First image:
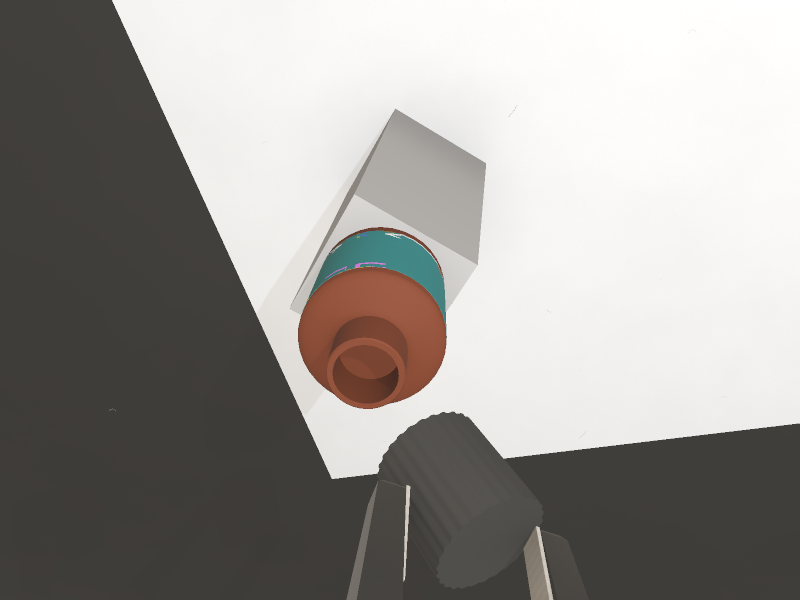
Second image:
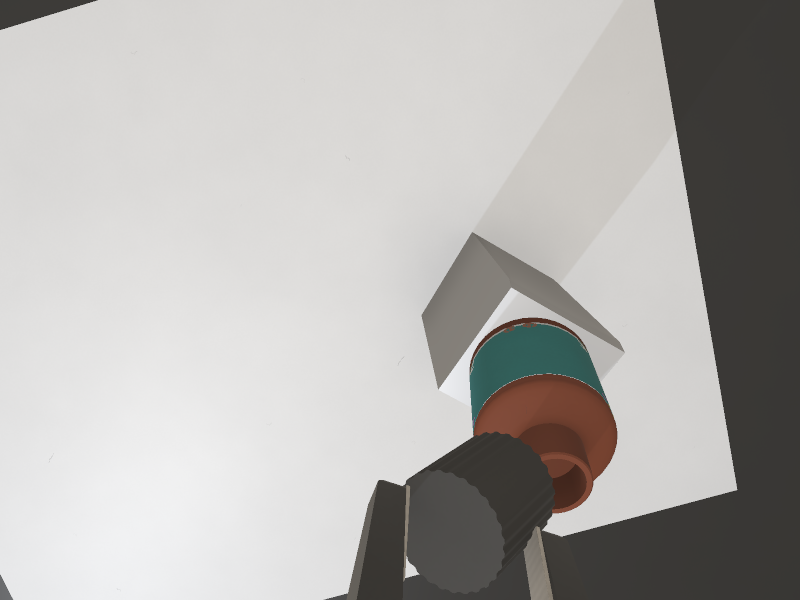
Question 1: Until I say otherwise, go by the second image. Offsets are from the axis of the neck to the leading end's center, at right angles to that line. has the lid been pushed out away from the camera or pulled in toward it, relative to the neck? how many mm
pulled in toward the camera, 15.2 mm
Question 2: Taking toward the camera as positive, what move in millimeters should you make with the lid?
-15.2 mm
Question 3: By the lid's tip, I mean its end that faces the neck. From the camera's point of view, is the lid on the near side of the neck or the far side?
The near side.
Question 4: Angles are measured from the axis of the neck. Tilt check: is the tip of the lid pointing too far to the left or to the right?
right
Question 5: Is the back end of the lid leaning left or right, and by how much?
Left, 26.7°
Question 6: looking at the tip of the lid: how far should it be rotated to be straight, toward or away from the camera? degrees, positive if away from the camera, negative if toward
-20.4°
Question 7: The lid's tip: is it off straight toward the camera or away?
Away, by 20.4°.
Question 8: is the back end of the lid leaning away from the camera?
no
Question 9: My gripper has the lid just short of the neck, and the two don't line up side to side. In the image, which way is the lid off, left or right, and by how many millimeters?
Left, 13.0 mm
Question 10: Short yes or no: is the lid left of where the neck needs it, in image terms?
Yes
